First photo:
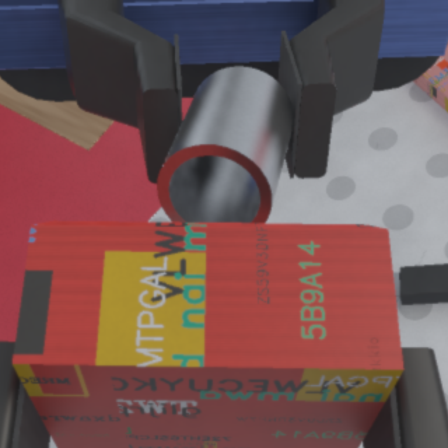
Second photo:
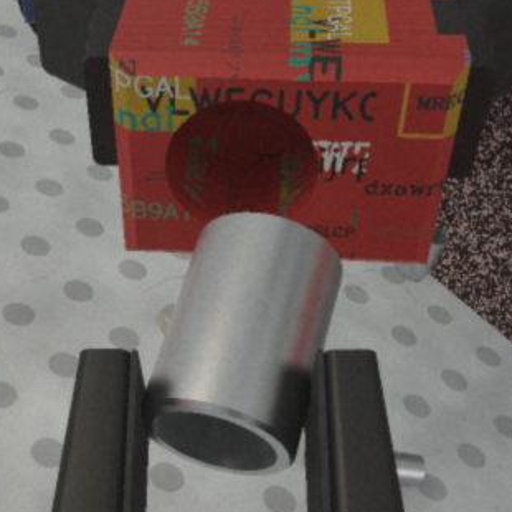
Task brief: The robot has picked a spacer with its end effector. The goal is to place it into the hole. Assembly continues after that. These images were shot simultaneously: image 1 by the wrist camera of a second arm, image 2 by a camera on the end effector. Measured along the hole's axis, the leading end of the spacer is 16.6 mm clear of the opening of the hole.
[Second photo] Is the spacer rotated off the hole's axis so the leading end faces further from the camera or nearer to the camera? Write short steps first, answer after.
If it were straight, the spacer would be seen about 38° from end-on
It's seen about 57° from end-on
Its tail end leans 57 - 38 = 19° further from the camera, so its leading end points nearer to the camera
=> nearer

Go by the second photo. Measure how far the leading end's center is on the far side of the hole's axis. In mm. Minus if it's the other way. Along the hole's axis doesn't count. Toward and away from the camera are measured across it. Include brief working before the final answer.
The second photo: leading end at (269, 260), hole at (241, 170)
The first photo: leading end at (214, 196), hole at (244, 276)
Let g be the gap along the axis, d the offset away from the second photo's camera, and s the offset to the right in the second photo
s ≈ 4.7 mm
In the second photo it looks 11.0 mm out along the axis: 0.54 g + 0.84 d - 0.03 s = 11.0
In the first photo it looks 13.0 mm out along the axis: 0.86 g - 0.52 d + 0.01 s = 13.0
Solving: g = 16.6 mm, d = 2.6 mm
=> 2.6

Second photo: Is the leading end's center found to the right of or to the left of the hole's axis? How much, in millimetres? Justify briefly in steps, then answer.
Leading end at (269, 260), hole at (241, 170)
Gap along the axis ≈ 16.6 mm
Pushed straight in, it lands at (273, 187)
Its miss has a component of 33.5 px to the right
Scale that way ≈ 7.12 px/mm
Offset = 33.5 / 7.12 = 4.7 mm
=> right, 4.7 mm

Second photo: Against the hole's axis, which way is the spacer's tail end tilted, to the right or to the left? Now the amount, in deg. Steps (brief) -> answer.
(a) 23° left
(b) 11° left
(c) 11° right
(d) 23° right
Leading end at (269, 260)
20 mm back along its center line: (228, 395)
If it were straight, that would be at (263, 369)
The difference has a component of 32.6 px to the left
At about 8.6 px/mm, that's 32.6 / 8.6 = 3.8 mm
Its tail end leans asin(3.8 / 20) = 11° that way, so its leading end points to the right
=> b

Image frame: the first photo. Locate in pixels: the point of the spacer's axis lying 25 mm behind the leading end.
(241, 118)

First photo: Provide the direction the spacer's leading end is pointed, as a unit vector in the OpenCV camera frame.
[-0.22, 0.70, -0.67]

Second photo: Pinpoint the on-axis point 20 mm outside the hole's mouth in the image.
(232, 258)

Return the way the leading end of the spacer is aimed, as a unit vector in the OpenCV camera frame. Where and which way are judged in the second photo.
[0.29, -0.86, 0.42]

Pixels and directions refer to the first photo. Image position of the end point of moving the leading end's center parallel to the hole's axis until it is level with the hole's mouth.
(213, 284)

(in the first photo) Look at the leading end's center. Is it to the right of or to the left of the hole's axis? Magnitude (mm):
left, 4.7 mm
